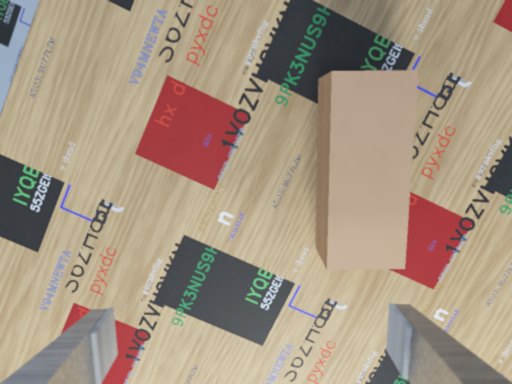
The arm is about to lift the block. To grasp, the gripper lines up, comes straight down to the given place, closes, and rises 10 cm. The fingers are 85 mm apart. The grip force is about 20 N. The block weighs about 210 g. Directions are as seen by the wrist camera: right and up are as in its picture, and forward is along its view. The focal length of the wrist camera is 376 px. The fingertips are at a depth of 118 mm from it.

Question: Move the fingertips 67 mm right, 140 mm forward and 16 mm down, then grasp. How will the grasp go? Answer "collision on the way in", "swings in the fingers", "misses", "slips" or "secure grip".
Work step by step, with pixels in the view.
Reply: Open fingertips: (290, 278) and (414, 276)
Their height above the table: 16 mm
Way in: clear.
Between the pads: nothing. They close 8 mm to the side of it.
Answer: misses
